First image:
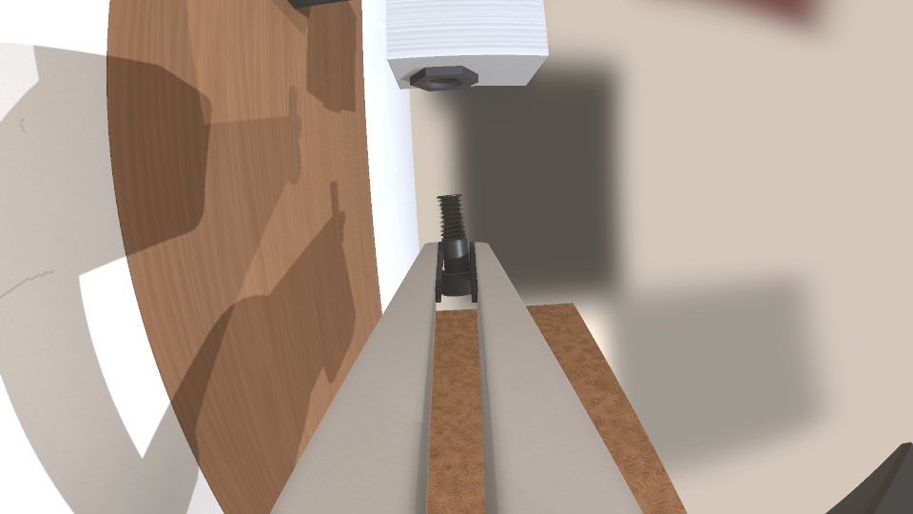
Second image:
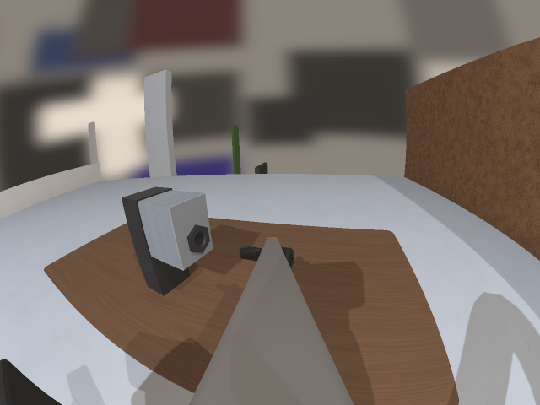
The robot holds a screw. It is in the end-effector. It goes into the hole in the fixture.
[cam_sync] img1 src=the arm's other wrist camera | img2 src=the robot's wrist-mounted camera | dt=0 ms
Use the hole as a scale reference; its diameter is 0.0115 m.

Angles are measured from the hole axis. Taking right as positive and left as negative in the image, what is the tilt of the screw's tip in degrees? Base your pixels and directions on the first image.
-4°
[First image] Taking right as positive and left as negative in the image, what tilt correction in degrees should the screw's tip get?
4°
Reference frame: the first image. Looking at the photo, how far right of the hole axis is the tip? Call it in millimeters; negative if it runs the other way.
0.1
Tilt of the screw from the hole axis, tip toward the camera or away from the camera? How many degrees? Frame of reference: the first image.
Away, 1 deg
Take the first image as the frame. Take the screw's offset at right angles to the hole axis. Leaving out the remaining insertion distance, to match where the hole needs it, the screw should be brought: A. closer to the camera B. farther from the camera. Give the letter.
B
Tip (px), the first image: [449, 195]
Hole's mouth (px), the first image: [444, 83]
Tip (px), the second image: [242, 252]
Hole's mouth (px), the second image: [200, 239]
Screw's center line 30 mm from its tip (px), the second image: [281, 258]
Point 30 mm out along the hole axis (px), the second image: [229, 246]
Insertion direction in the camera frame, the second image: [-0.91, -0.09, 0.40]
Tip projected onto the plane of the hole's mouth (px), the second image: [198, 240]
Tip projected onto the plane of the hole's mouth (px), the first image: [444, 81]
